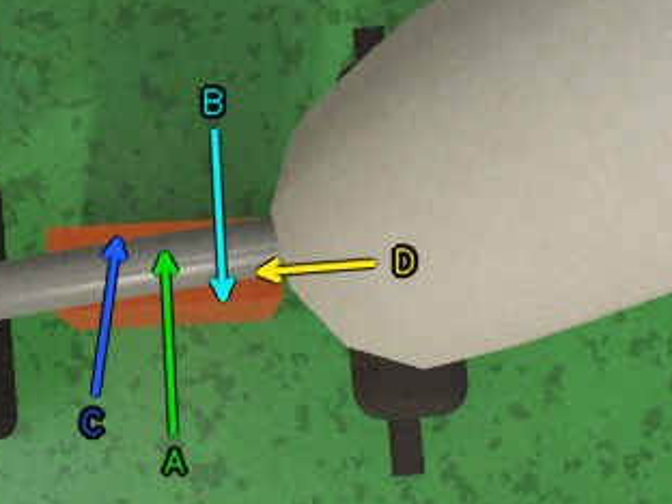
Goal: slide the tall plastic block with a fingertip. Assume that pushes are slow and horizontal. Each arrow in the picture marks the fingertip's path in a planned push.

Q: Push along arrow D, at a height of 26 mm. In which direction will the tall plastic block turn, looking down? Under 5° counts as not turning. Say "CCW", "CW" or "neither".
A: neither
